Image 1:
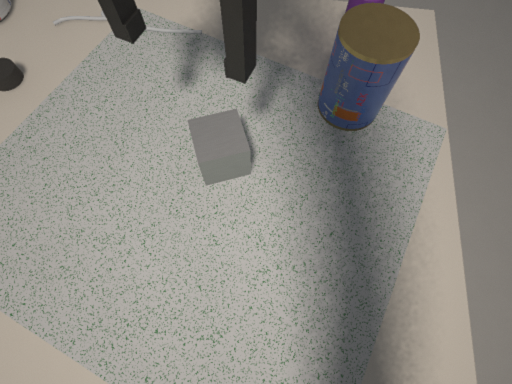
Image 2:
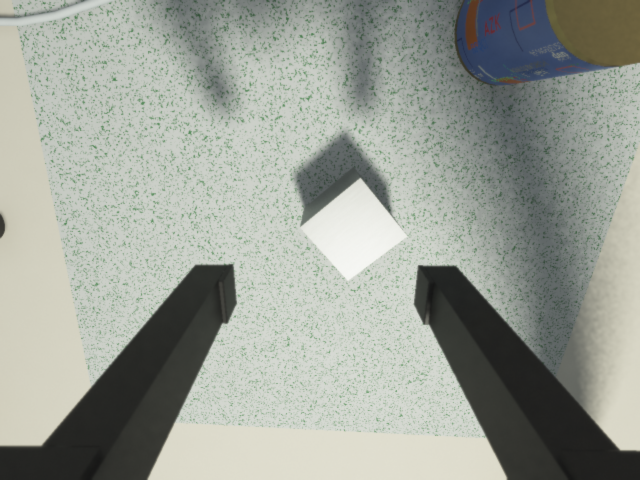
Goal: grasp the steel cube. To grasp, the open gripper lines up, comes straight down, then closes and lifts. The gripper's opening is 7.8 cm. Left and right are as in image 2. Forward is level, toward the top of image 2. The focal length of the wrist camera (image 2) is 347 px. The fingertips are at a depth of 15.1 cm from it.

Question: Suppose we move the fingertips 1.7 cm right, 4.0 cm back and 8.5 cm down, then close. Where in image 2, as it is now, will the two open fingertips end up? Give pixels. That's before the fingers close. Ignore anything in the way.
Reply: [293, 279] and [404, 280]

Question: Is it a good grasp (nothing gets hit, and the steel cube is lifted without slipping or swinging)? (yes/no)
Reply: no
